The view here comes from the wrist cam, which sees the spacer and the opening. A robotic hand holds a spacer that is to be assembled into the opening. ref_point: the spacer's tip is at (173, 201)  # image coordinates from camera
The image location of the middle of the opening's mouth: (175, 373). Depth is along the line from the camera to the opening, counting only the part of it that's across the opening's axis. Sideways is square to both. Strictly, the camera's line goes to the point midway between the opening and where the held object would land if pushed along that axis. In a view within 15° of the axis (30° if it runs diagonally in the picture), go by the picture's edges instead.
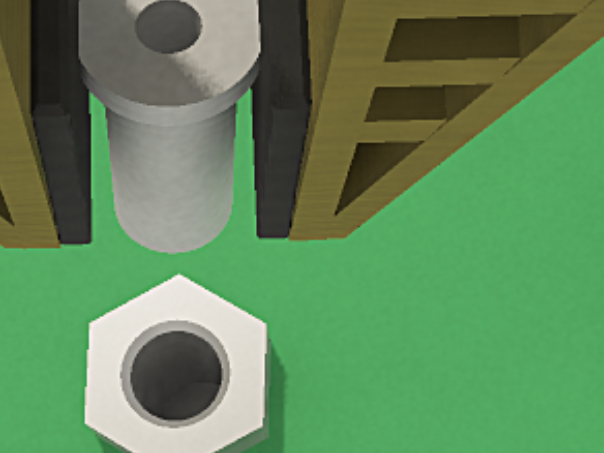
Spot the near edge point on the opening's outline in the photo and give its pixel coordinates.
(193, 414)
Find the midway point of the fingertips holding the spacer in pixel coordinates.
(171, 125)
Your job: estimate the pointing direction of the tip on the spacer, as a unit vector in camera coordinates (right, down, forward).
[0.03, 0.37, 0.93]
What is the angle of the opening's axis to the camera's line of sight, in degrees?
16
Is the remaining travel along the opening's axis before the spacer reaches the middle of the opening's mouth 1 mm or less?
no
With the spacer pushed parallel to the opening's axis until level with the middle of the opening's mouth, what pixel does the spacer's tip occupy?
(221, 328)
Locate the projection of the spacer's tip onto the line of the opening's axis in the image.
(112, 261)
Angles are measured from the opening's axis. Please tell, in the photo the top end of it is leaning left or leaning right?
right
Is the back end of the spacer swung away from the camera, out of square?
Yes
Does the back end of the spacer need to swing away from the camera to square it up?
No
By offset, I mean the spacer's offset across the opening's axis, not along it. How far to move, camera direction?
2 mm toward the camera.
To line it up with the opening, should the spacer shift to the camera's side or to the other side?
the camera's side
